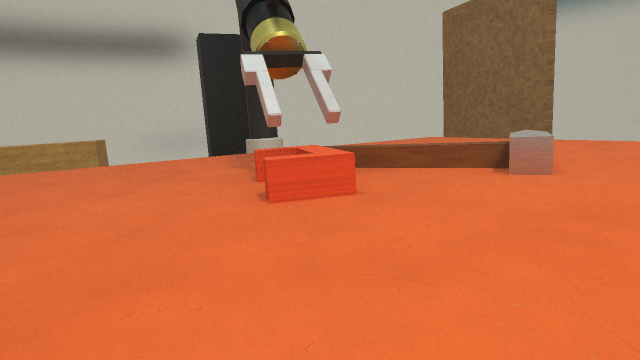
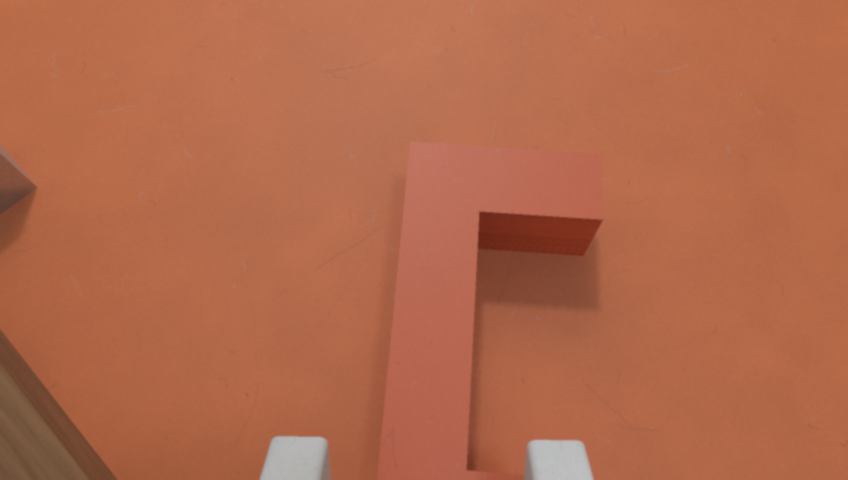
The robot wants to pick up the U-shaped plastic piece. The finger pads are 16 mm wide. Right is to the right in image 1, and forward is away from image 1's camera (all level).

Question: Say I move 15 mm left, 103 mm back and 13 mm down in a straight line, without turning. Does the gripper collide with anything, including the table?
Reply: No
